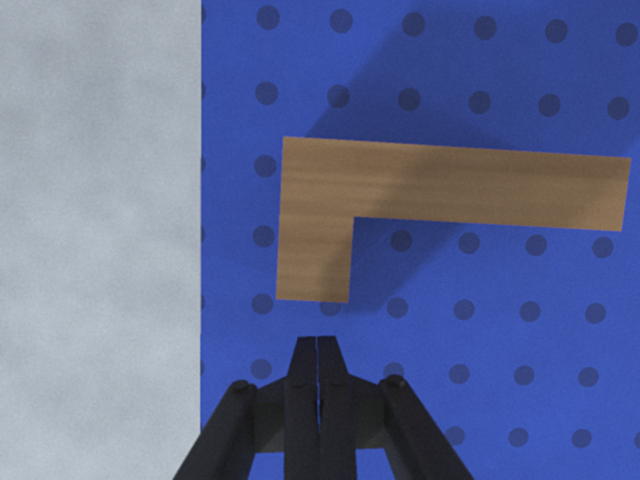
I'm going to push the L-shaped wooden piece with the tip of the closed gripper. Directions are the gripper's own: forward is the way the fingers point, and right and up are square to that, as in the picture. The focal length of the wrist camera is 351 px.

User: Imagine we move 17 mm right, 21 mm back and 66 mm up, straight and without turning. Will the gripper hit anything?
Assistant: Yes

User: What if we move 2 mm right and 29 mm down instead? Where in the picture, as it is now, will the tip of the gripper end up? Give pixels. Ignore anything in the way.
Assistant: [325, 426]

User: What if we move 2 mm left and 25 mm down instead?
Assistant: [313, 415]

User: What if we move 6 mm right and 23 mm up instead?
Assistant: [332, 292]

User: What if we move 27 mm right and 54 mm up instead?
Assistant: [388, 206]
